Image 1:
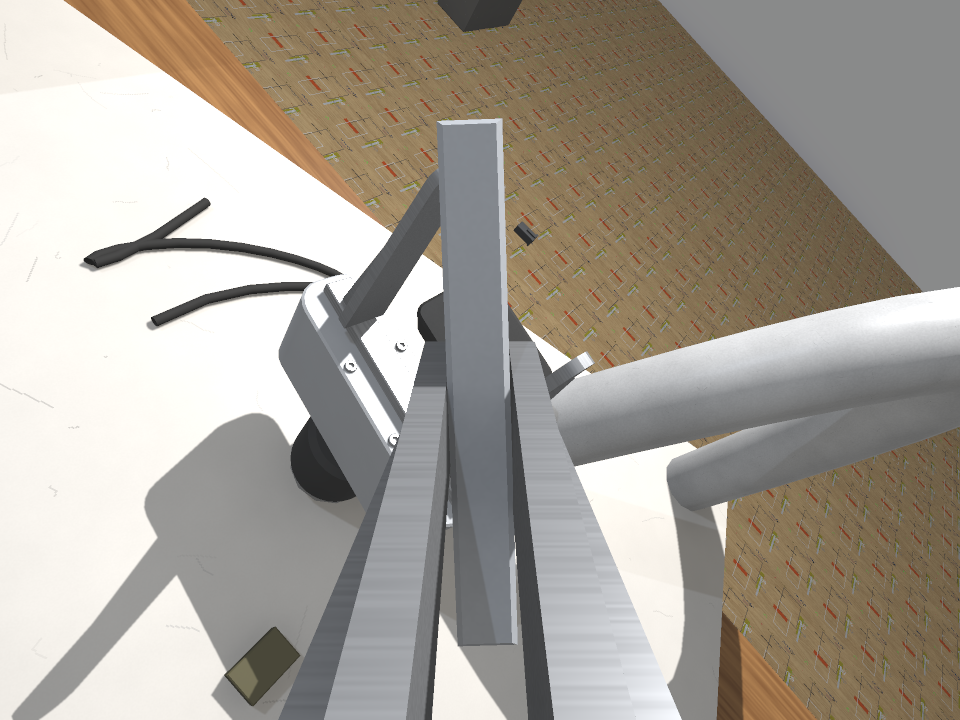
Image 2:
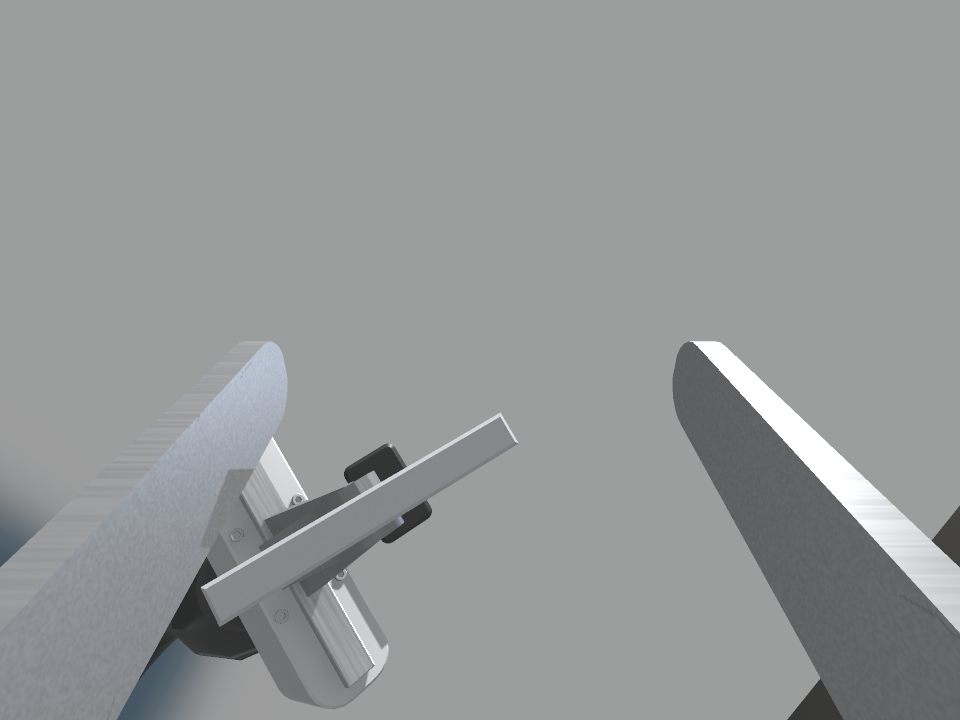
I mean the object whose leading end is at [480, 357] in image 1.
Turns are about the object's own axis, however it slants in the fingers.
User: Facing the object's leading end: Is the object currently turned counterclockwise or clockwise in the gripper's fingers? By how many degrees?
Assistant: 2° clockwise
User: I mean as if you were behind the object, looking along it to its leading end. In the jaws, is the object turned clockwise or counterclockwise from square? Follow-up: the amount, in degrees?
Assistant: 2° counterclockwise
